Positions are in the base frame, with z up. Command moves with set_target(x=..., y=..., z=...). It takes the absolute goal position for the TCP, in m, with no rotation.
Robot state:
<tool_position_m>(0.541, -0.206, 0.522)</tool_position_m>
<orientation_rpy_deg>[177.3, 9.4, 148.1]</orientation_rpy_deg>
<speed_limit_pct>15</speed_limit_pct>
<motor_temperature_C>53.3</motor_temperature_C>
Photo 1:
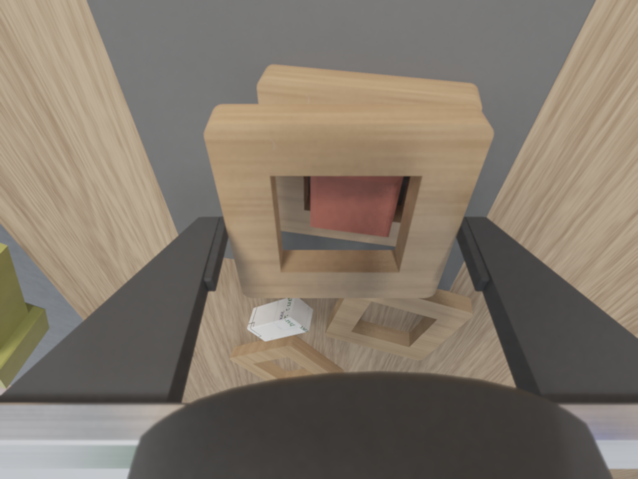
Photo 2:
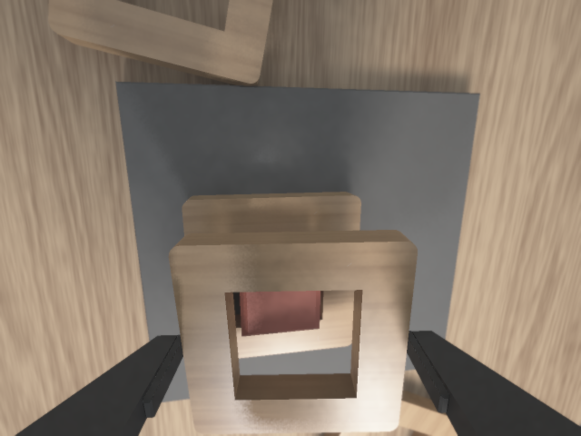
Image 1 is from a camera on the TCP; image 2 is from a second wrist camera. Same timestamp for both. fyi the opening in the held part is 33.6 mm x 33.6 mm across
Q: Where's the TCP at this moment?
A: (0.541, -0.206, 0.522)
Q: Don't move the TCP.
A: set_target(x=0.541, y=-0.206, z=0.522)
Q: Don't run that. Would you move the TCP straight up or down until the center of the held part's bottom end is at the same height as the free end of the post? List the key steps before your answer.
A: Now at (0.541, -0.206, 0.522)
Move by (0.000, 0.000, -0.006)
x: 0.541 + 0.000 = 0.541
y: -0.206 + 0.000 = -0.206
z: 0.522 - 0.006 = 0.516
So: set_target(x=0.541, y=-0.206, z=0.516)
